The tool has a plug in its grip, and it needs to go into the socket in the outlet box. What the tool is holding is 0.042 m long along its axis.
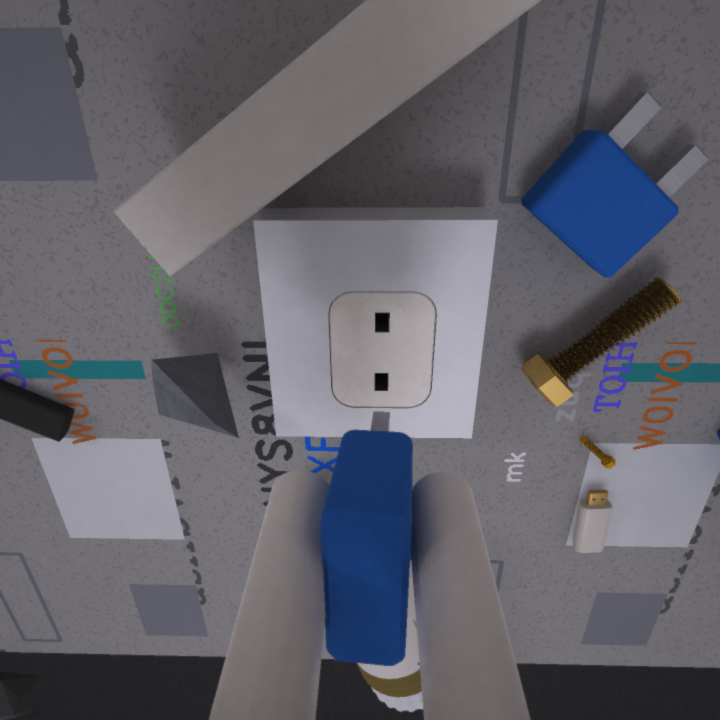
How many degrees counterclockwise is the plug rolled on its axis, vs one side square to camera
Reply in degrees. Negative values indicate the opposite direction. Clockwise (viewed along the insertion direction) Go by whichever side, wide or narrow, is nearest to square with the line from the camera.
5

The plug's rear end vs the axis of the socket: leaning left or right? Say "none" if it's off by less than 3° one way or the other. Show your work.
Leading end at [381, 458]
30 mm back along its center line: [370, 546]
If it were straight, that would be at [382, 553]
The difference has a component of 11.5 px left
At about 4.98 px/mm, that's 11.5 / 4.98 = 2.3 mm
Its rear end leans asin(2.3 / 30) = 4° that way, so its leading end points right
Answer: left

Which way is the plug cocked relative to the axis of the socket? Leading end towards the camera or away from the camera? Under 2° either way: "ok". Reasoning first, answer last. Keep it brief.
Leading end at [381, 458]
30 mm back along its center line: [370, 546]
If it were straight, that would be at [382, 553]
The difference has a component of 7.1 px towards the camera
At about 3.54 px/mm, that's 7.1 / 3.54 = 2.0 mm
Its rear end leans asin(2.0 / 30) = 4° that way, so its leading end points away from the camera
Answer: away

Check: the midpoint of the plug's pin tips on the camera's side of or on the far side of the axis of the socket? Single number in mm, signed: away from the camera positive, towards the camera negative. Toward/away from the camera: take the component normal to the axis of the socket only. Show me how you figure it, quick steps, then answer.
Leading end at [381, 458], socket at [381, 353]
Gap along the axis ≈ 45.3 mm
Pushed straight in, it lands at [379, 373]
Its miss has a component of 20.3 px away from the camera
Scale that way ≈ 2.64 px/mm
Offset = 20.3 / 2.64 = 7.7 mm
Answer: 7.7

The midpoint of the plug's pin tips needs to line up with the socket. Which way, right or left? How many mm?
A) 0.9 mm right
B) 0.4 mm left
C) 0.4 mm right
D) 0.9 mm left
A

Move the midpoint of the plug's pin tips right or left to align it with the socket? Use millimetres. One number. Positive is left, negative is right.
-0.9
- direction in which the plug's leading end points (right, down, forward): [0.11, -0.40, 0.91]
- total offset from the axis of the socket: 7.8 mm
